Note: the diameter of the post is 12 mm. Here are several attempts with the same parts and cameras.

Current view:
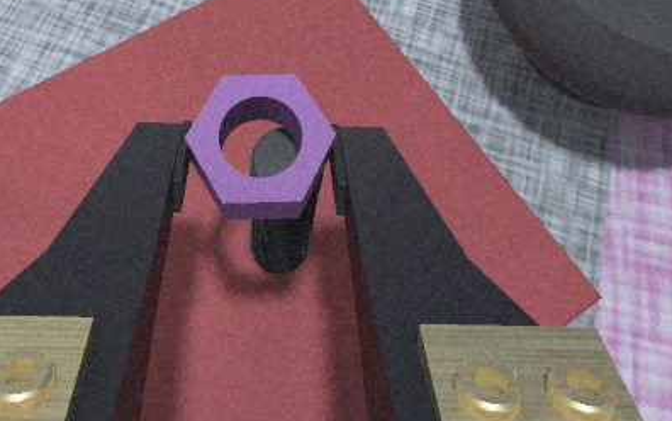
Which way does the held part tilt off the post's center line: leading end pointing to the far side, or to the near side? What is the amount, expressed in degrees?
5 degrees to the far side
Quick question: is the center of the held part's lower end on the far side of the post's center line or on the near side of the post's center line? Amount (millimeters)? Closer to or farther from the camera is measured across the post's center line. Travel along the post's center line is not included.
0.3 mm to the near side
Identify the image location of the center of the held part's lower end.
[260, 157]
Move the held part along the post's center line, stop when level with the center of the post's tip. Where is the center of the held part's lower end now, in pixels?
[260, 159]

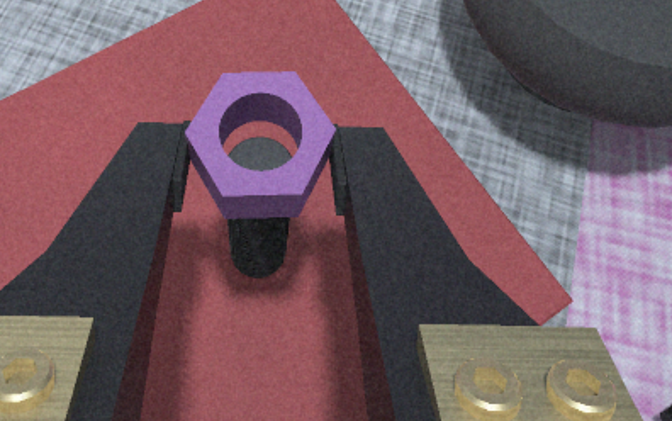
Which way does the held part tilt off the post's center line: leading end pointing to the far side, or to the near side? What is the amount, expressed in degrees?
0 degrees
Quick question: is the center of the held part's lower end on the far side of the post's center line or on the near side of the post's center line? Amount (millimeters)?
0.0 mm
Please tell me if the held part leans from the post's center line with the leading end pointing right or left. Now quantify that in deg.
0 degrees
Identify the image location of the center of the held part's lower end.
[260, 157]
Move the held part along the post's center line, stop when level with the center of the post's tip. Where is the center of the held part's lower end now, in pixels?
[259, 169]

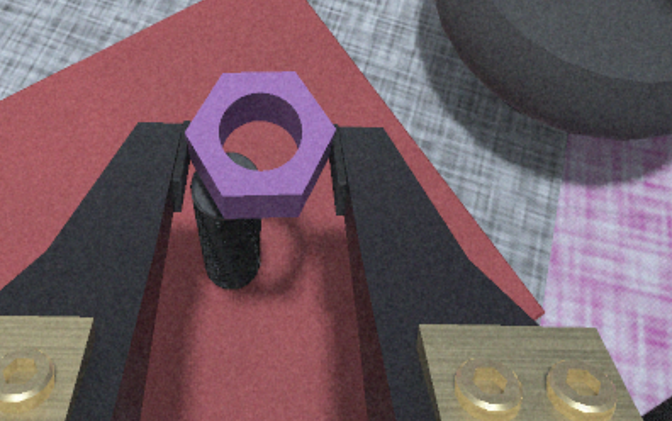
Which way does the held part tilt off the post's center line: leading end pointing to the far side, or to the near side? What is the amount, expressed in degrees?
0 degrees
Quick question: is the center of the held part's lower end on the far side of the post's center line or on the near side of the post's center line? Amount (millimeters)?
1.5 mm to the far side
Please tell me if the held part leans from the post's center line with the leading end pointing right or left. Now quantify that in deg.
0 degrees
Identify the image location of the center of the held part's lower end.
[260, 157]
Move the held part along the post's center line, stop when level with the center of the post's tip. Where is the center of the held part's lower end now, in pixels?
[259, 174]

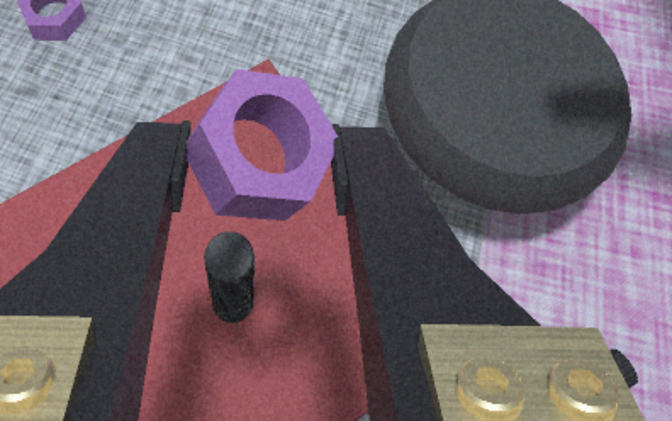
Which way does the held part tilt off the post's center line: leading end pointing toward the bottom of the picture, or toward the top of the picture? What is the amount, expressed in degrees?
1 degree up
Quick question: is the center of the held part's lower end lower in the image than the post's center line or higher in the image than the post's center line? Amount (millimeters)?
4.7 mm lower
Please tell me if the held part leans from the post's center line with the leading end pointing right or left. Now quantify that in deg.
20 degrees left
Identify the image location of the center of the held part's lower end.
[249, 156]
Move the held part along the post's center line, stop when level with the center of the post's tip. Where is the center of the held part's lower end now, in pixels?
[250, 276]

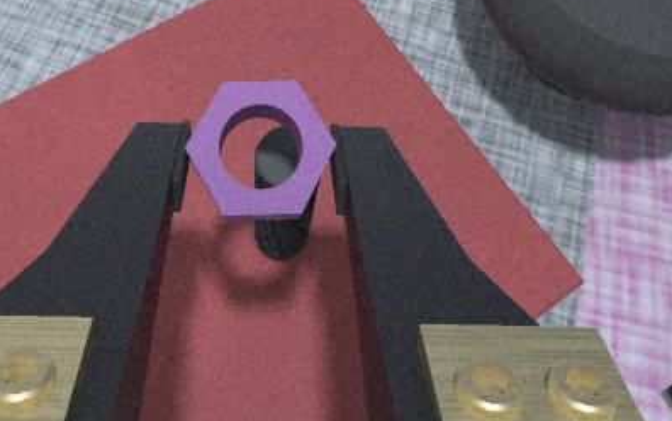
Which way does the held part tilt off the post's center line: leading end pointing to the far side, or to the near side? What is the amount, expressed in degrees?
12 degrees to the far side
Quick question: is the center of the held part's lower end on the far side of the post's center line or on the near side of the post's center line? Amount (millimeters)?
3.7 mm to the near side
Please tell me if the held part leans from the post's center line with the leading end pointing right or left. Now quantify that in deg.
1 degree left
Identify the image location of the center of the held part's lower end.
[259, 156]
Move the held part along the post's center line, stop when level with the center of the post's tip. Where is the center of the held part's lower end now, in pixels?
[259, 175]

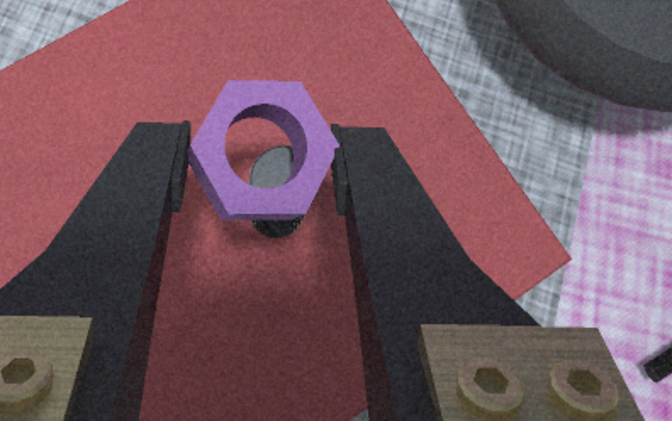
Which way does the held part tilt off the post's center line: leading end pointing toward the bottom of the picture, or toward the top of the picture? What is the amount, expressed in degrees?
1 degree up
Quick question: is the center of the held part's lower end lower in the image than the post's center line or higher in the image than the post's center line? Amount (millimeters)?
2.3 mm higher
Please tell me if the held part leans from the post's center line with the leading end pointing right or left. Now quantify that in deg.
9 degrees left
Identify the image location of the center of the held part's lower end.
[255, 156]
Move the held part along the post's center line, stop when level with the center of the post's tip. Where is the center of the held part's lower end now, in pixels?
[254, 165]

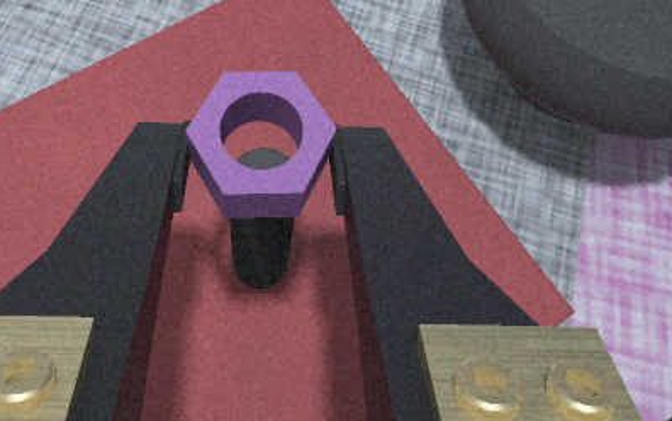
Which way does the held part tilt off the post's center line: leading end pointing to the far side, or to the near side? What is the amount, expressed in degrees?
1 degree to the near side
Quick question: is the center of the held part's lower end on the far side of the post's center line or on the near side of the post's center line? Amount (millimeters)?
1.4 mm to the far side
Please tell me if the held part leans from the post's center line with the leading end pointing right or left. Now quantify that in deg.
1 degree left
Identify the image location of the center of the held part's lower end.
[259, 157]
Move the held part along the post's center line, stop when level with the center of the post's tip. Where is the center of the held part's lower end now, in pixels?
[259, 172]

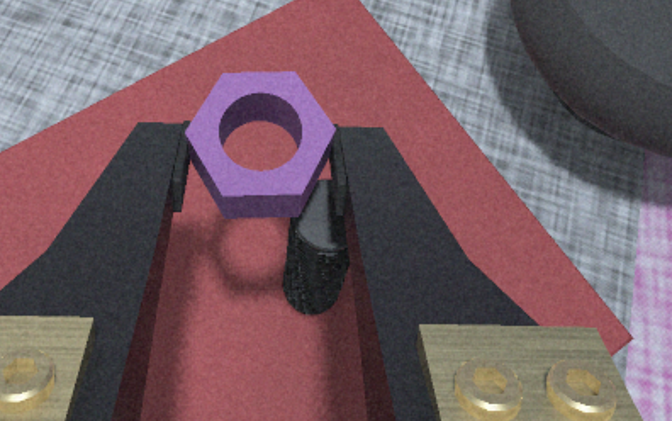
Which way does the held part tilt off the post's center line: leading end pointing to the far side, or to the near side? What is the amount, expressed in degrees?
0 degrees
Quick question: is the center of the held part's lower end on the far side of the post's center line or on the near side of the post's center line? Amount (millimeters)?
5.2 mm to the far side
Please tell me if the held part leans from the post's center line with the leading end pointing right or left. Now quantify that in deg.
0 degrees
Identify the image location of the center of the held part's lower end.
[260, 157]
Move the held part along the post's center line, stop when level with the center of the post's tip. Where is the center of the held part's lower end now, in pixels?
[259, 171]
